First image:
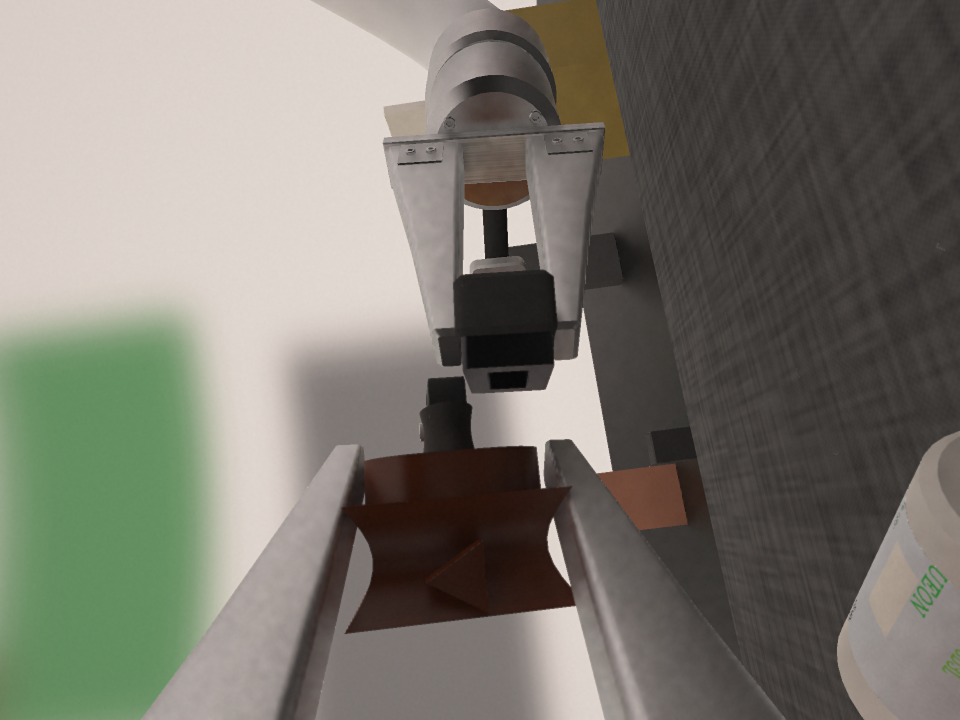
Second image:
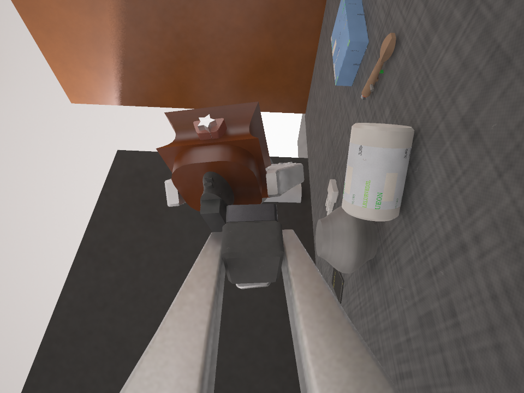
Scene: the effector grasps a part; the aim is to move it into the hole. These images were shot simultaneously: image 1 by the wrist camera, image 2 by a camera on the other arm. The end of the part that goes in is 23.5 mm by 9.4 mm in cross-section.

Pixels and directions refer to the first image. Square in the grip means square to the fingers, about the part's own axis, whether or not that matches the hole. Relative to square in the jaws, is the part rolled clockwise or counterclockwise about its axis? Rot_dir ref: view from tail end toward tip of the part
Clockwise
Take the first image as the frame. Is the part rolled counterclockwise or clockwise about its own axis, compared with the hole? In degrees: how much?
Clockwise, 9°
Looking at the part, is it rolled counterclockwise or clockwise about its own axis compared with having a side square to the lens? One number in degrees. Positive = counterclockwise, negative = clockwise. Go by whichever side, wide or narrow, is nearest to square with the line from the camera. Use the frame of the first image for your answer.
-4
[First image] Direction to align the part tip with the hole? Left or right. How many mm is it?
Right, 17 mm
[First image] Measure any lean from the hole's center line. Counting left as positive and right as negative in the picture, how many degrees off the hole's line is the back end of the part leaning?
-2°
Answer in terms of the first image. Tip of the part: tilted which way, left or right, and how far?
2° to the left
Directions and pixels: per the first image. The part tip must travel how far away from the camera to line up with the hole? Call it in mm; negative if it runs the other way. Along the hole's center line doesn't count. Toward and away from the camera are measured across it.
0
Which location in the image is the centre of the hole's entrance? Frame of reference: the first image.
(508, 380)
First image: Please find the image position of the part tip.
(443, 385)
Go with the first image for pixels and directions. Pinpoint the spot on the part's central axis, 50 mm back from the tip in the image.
(458, 583)
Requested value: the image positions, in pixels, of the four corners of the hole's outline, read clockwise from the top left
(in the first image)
(488, 372), (528, 370), (526, 387), (491, 389)
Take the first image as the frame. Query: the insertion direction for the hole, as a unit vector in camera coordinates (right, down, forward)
[-0.05, -0.97, 0.23]
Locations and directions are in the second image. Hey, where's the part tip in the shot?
(216, 224)
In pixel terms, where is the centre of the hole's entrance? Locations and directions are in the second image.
(252, 223)
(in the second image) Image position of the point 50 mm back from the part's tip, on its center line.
(223, 145)
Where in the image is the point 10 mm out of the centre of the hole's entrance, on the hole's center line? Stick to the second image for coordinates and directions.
(251, 205)
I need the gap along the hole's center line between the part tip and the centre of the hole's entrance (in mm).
1 mm
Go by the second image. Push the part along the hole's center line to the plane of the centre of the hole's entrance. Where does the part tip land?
(216, 225)
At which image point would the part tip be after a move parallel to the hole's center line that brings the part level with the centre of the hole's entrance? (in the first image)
(443, 383)
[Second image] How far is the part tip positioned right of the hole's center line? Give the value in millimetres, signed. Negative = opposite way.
-17
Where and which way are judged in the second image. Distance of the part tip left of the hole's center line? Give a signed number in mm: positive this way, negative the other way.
17
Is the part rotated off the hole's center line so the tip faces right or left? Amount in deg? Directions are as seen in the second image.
Left, 2°
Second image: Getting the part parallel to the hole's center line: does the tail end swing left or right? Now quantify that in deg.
Left, 2°
